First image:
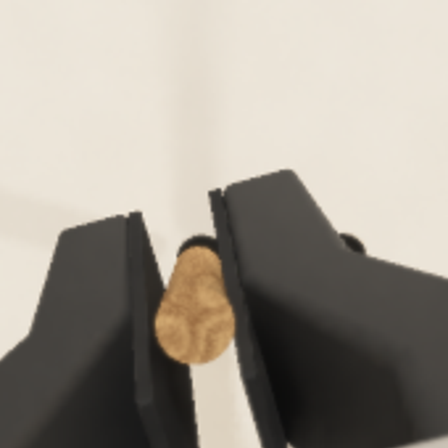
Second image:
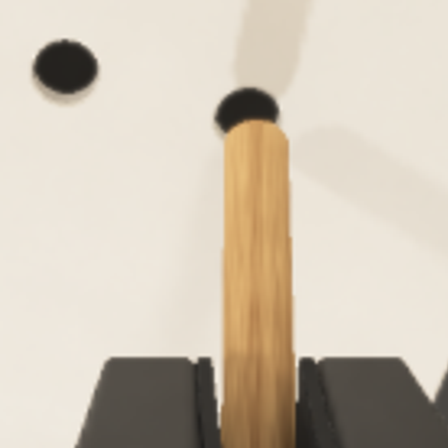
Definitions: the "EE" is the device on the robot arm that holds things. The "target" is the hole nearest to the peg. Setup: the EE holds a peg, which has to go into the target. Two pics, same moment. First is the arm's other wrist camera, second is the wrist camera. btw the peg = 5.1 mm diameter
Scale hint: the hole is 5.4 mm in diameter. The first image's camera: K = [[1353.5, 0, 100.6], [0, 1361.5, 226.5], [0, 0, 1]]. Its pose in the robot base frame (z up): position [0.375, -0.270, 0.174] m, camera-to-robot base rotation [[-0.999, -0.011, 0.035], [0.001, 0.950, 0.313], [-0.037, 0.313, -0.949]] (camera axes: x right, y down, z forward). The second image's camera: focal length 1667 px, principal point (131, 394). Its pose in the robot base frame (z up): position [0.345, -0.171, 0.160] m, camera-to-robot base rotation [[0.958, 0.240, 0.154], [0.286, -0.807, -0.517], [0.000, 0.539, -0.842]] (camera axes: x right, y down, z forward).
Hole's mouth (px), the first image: (201, 259)
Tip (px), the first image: (197, 271)
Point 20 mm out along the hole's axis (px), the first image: (208, 330)
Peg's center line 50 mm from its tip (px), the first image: (195, 316)
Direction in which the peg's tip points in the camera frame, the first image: [0.07, -0.03, 1.00]
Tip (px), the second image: (256, 145)
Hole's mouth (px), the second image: (248, 119)
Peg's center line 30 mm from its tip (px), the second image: (258, 437)
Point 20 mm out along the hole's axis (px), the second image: (264, 232)
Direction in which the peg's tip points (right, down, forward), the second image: [0.04, -0.75, 0.65]
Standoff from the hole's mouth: 4 mm
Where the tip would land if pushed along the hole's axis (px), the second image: (253, 123)
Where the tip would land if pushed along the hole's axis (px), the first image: (196, 257)
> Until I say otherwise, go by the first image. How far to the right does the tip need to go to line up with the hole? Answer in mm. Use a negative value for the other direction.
0
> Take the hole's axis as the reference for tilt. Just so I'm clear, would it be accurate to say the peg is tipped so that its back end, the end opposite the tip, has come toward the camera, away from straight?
Yes
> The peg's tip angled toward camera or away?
away
